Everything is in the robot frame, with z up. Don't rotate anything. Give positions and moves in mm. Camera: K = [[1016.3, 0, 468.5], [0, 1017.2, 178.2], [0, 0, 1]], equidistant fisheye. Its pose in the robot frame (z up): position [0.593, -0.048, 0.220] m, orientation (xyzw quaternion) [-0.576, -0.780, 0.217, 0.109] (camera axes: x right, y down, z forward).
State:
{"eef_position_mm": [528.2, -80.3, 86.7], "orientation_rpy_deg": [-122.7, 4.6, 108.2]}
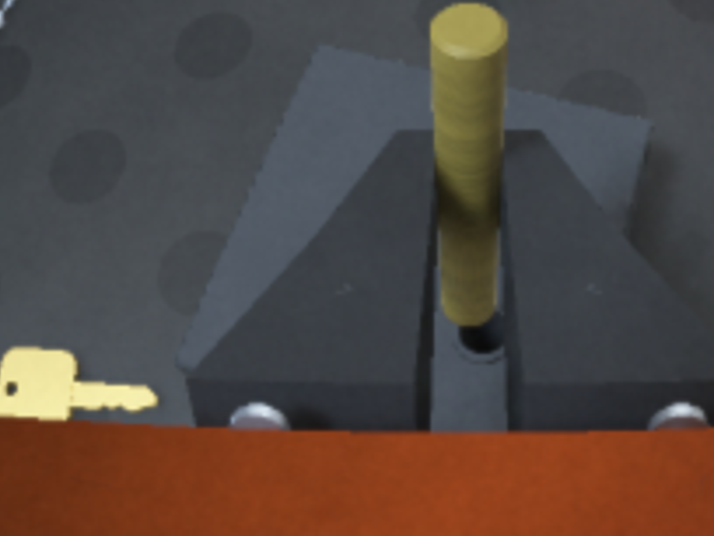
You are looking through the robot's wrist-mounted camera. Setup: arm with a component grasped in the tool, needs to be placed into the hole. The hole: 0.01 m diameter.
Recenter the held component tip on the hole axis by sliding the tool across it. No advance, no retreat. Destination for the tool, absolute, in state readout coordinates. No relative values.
[523.5, -81.1, 86.7]
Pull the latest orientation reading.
[-122.7, 4.6, 108.2]
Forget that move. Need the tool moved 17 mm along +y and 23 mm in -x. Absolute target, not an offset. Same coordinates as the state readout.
[505.2, -63.3, 86.7]
